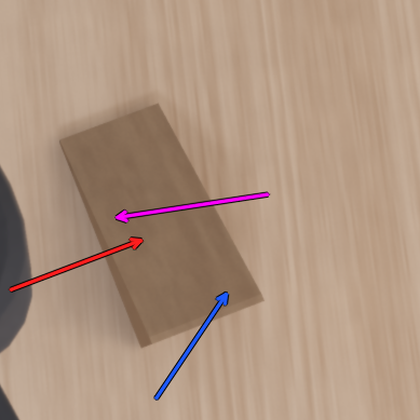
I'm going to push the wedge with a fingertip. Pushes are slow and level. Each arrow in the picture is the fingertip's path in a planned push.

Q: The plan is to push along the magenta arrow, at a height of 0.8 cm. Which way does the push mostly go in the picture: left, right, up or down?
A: left

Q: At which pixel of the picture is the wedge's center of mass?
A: [164, 247]

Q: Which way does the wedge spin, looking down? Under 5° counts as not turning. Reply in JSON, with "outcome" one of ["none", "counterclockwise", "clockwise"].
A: {"outcome": "counterclockwise"}
